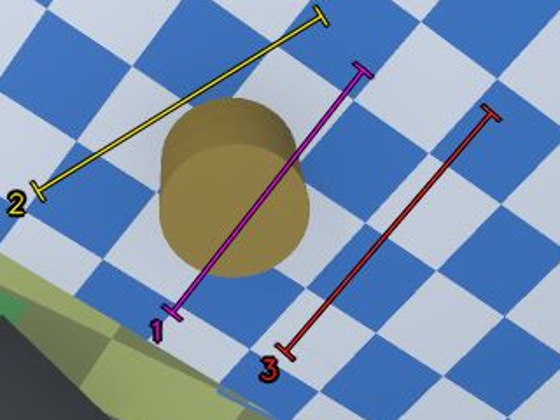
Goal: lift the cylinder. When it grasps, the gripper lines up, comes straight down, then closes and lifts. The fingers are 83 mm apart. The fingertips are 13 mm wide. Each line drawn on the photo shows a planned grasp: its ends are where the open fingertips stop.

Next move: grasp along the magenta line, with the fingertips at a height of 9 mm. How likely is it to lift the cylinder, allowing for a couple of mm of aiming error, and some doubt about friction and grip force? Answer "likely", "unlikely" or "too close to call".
likely
